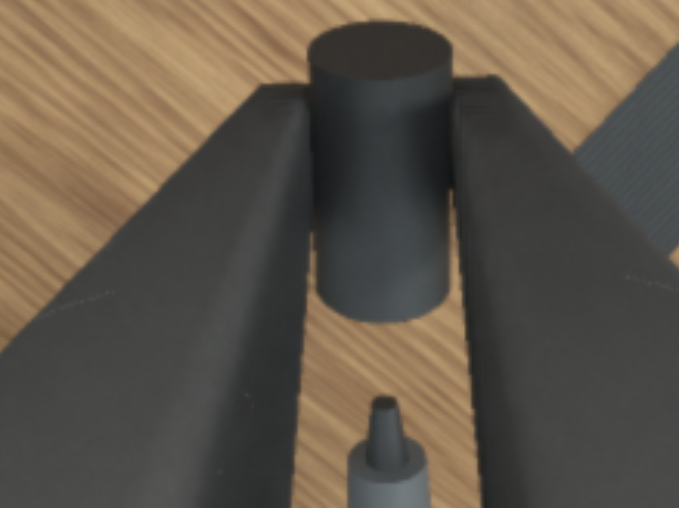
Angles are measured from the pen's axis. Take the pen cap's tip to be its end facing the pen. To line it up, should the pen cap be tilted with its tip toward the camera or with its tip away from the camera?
Tilt it 2° with its tip toward the camera.

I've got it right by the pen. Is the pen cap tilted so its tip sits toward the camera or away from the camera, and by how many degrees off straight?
Tip away from the camera, 2°

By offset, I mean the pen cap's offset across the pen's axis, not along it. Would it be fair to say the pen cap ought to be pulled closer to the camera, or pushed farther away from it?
pushed

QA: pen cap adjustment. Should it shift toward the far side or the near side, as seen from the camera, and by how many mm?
Far side, 5.5 mm

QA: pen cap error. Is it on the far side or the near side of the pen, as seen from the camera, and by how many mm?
Near side, 5.5 mm

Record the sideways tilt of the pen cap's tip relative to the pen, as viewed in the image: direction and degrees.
Left, 2°

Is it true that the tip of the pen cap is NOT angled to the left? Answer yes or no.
no

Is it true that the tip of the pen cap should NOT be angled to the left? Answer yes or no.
yes
